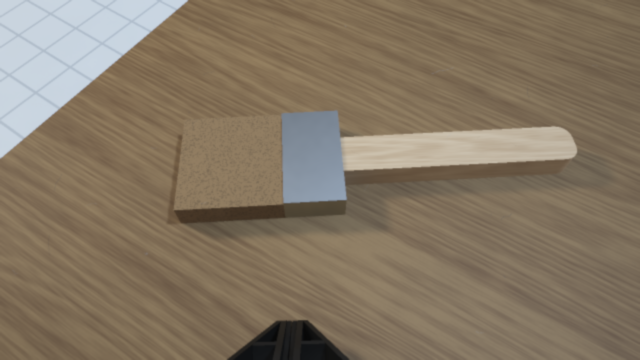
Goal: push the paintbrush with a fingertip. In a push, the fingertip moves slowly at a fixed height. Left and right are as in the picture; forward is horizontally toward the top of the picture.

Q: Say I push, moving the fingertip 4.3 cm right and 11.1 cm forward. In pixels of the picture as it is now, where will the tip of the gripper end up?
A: (387, 101)

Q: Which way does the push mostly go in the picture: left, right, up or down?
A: up

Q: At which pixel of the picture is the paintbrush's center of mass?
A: (337, 161)

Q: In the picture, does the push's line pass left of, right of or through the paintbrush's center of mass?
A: Right of it

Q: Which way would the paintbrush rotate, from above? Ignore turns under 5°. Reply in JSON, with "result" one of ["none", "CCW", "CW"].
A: {"result": "CCW"}
